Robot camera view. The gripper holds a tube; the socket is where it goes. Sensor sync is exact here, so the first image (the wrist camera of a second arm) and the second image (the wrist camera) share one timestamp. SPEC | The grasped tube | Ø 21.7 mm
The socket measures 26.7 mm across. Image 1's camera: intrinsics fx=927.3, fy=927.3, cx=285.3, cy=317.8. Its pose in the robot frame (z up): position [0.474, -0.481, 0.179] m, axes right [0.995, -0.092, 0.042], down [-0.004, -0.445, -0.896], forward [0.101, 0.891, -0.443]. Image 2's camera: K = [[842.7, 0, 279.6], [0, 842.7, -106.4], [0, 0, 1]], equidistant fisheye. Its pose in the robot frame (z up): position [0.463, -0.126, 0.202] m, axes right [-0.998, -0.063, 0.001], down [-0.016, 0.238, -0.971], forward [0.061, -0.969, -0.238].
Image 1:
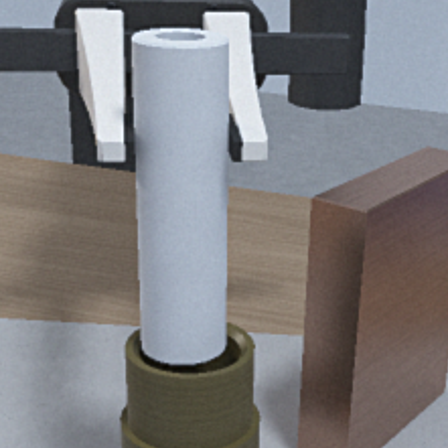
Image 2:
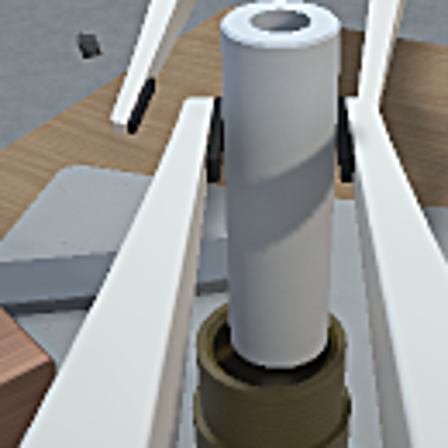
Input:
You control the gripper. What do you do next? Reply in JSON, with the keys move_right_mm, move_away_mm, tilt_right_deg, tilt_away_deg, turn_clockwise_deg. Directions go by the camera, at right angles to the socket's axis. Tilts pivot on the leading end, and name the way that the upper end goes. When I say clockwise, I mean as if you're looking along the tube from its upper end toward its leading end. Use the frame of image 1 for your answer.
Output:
{"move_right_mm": 1.7, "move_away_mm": 1.2, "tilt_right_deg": 0, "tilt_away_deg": 0, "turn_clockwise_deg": 0}
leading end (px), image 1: (183, 343)
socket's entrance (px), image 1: (190, 345)
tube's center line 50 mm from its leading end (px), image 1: (181, 156)
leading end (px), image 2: (279, 334)
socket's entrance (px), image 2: (271, 340)
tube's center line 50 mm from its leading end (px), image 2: (279, 149)
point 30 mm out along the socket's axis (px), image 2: (270, 238)
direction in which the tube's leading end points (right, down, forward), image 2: [0.00, 0.97, 0.24]
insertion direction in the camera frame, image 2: [0.00, 0.97, 0.24]
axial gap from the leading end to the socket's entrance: 1.1 mm
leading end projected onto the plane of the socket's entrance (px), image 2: (279, 337)
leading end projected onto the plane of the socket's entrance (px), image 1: (183, 347)

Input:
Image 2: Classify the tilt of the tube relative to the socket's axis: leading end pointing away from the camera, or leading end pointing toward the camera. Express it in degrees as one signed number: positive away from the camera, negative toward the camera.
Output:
0

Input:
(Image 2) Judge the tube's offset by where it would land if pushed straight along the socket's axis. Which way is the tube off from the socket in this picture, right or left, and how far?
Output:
Right, 1.7 mm
